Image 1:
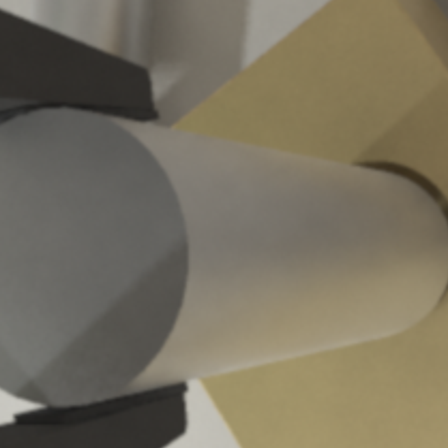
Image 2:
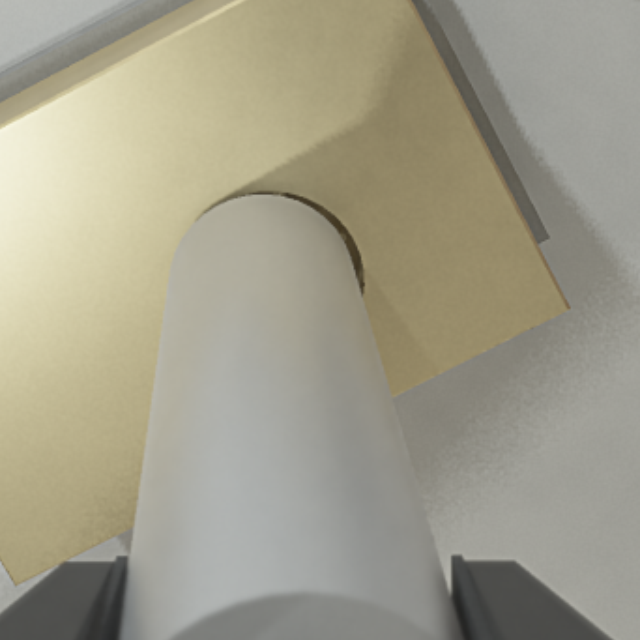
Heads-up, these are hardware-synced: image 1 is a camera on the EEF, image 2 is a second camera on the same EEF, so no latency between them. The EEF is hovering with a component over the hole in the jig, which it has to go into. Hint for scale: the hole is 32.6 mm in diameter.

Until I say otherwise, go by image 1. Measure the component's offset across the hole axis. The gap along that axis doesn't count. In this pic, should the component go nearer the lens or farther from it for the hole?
Nearer
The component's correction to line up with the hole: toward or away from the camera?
Toward
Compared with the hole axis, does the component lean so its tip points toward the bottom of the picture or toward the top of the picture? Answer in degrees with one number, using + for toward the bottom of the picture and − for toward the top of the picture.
2
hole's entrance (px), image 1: [372, 246]
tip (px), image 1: [366, 254]
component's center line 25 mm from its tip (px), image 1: [325, 255]
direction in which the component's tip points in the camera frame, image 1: [0.51, -0.05, 0.86]
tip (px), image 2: [261, 284]
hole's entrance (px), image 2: [270, 282]
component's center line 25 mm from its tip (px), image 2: [265, 339]
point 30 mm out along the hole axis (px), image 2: [268, 349]
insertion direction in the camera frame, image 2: [-0.01, -0.16, 0.99]
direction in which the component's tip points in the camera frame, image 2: [-0.05, -0.16, 0.99]
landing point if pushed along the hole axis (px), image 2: [261, 279]
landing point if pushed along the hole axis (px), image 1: [370, 254]
